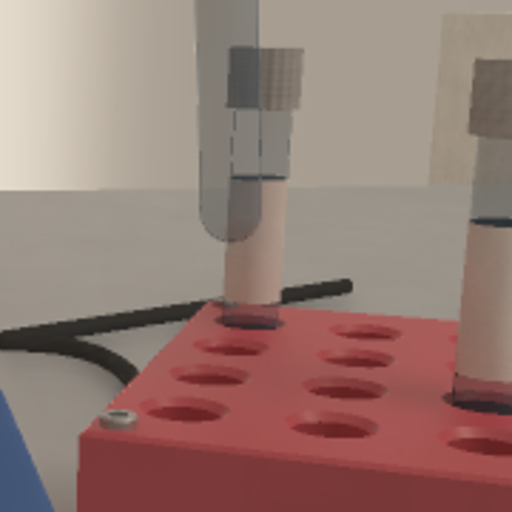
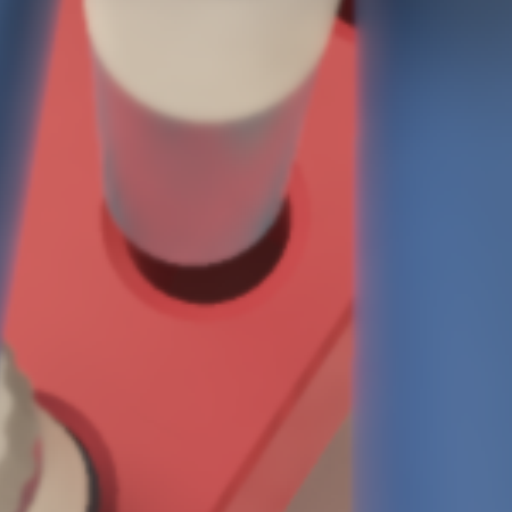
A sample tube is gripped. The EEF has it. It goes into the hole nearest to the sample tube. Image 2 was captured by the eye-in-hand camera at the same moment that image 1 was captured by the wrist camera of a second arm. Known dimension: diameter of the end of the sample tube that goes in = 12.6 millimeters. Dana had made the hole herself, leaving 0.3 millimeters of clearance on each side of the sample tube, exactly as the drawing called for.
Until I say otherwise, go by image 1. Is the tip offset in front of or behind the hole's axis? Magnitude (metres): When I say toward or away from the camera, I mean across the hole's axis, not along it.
0.001 m behind

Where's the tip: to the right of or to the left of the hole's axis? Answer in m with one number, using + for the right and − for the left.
-0.001

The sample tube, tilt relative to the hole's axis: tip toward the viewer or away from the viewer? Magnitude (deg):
2 degrees away

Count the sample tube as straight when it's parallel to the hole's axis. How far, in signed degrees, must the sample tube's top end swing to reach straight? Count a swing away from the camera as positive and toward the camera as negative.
+2°

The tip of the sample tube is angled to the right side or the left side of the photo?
It is angled to the right side.

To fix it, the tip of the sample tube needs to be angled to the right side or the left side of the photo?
It needs to be angled to the left side.
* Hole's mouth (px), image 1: (231, 346)
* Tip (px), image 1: (231, 241)
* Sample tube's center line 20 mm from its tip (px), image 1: (229, 145)
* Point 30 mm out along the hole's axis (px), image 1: (239, 204)
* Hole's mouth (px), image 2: (205, 215)
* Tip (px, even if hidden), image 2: (193, 186)
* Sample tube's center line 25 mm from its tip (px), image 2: (199, 114)
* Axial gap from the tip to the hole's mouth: 0.022 m
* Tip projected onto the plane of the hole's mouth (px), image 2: (212, 237)
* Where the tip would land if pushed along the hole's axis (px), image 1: (225, 344)
